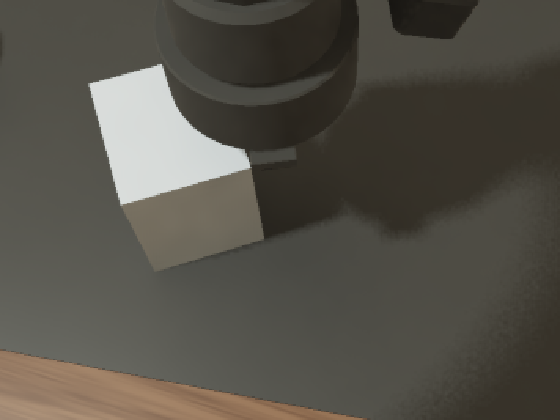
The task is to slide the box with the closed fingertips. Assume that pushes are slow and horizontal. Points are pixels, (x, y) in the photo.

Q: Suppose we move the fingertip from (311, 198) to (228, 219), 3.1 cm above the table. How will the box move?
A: It slides, and turns clockwise by about 20° (seen from above).
